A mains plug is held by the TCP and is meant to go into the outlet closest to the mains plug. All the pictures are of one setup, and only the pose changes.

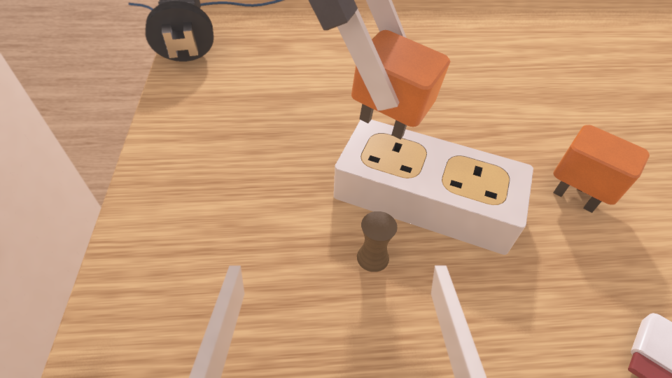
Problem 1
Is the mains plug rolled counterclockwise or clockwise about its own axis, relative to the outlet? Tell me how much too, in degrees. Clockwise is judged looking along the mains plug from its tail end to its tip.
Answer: Clockwise, 9 degrees
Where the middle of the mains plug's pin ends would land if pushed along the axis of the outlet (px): (382, 154)
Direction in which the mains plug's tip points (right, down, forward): [-0.09, 0.57, 0.82]

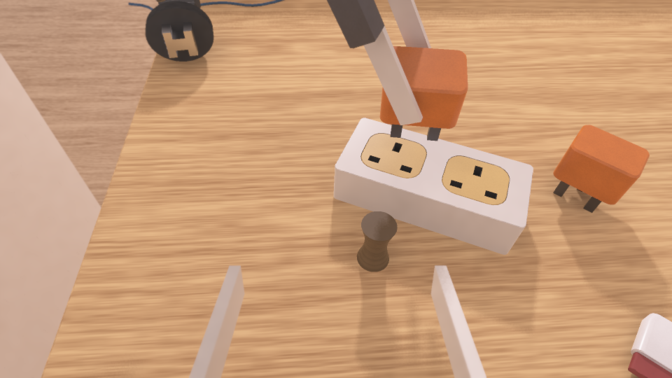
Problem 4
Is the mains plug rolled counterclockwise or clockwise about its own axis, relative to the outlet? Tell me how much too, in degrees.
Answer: Counterclockwise, 14 degrees
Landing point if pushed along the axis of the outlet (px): (406, 157)
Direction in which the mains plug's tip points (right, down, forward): [0.02, 0.52, 0.86]

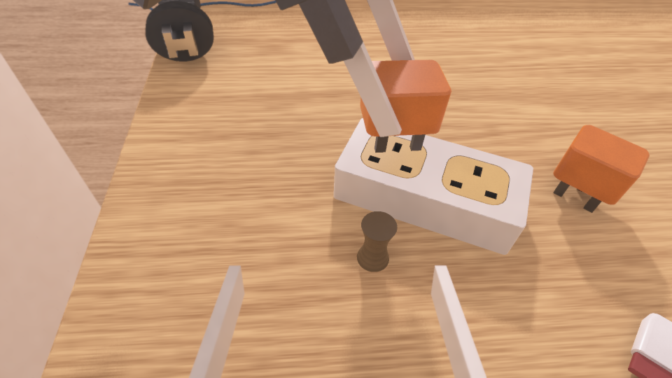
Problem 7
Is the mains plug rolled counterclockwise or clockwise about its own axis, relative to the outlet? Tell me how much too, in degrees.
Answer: Counterclockwise, 28 degrees
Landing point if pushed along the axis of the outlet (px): (389, 162)
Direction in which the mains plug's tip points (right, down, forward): [-0.05, 0.65, 0.76]

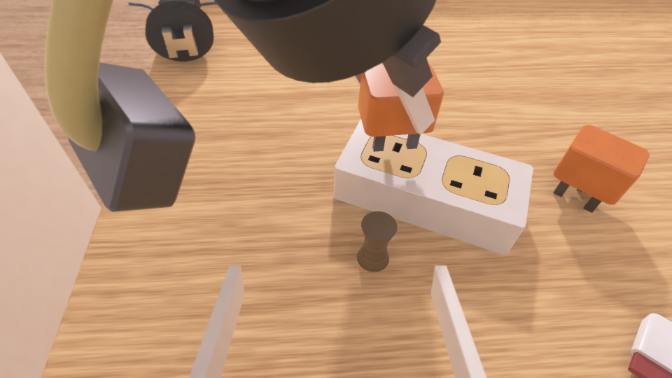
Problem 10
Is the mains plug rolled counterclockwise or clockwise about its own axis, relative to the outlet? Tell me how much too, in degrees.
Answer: Counterclockwise, 29 degrees
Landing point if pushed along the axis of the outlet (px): (389, 151)
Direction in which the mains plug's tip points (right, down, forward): [-0.04, 0.64, 0.77]

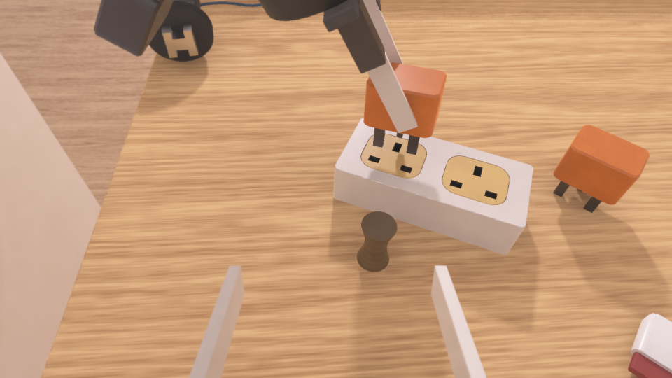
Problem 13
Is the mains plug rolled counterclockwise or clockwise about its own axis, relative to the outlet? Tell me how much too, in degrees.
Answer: Counterclockwise, 3 degrees
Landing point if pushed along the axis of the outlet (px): (396, 150)
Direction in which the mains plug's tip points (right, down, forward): [-0.02, 0.72, 0.69]

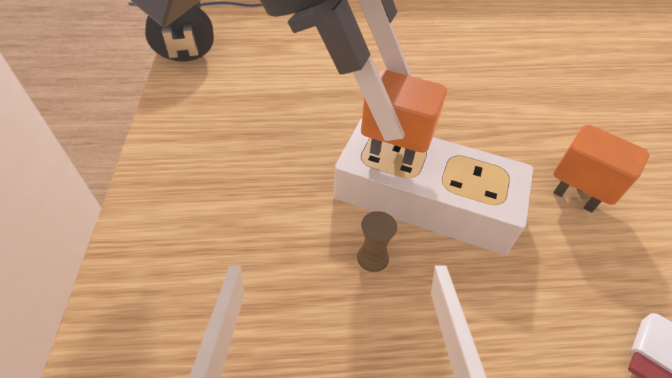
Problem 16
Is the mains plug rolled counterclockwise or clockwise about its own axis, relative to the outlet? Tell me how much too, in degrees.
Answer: 0 degrees
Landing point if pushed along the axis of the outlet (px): (394, 154)
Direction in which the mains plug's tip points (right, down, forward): [-0.04, 0.64, 0.77]

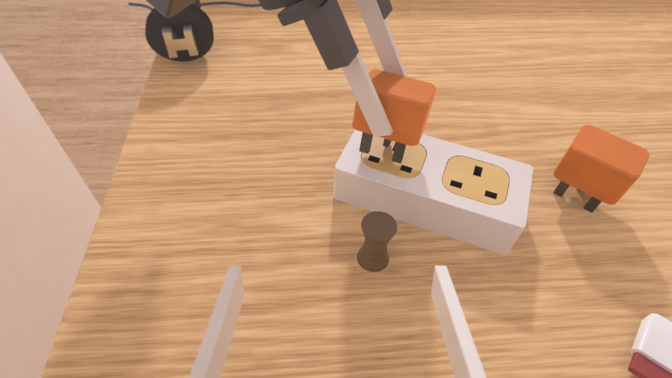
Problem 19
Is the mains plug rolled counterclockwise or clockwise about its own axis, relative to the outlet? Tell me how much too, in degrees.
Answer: Counterclockwise, 1 degree
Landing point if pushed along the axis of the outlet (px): (383, 153)
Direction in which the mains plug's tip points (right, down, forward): [-0.12, 0.77, 0.62]

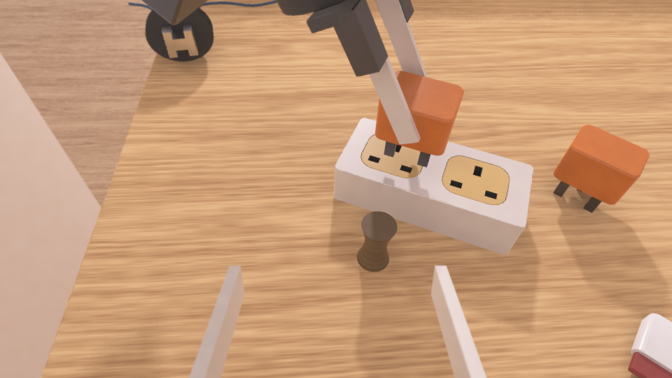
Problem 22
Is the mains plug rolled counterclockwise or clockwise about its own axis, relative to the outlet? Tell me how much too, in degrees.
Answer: 0 degrees
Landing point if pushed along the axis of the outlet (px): (407, 158)
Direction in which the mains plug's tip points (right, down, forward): [-0.01, 0.59, 0.81]
